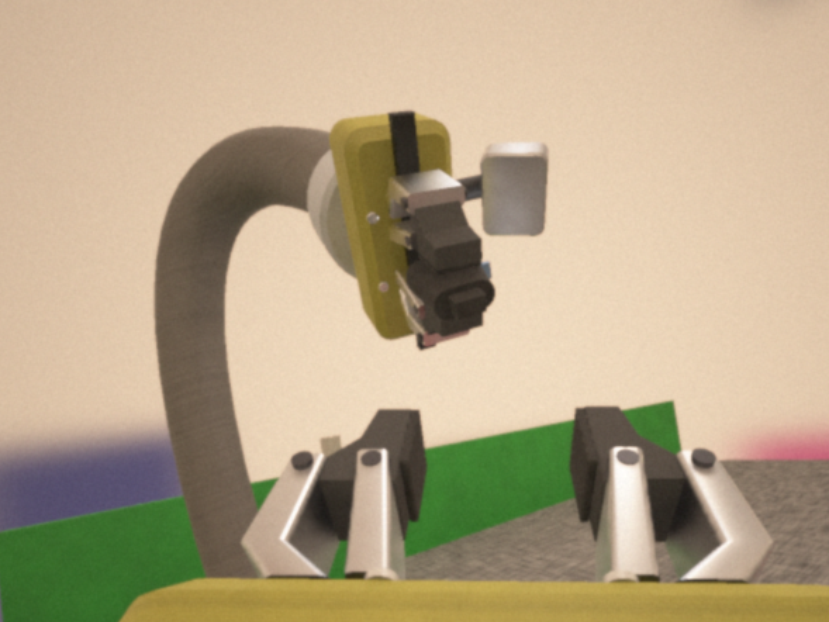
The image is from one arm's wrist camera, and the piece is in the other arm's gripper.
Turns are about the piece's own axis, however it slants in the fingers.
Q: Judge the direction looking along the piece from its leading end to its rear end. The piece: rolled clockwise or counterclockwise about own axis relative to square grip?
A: Counterclockwise
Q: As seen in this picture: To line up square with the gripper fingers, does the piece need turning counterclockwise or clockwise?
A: Clockwise
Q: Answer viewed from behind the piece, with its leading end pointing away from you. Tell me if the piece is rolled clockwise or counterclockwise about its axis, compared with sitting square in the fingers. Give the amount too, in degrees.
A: Clockwise, 5.5°
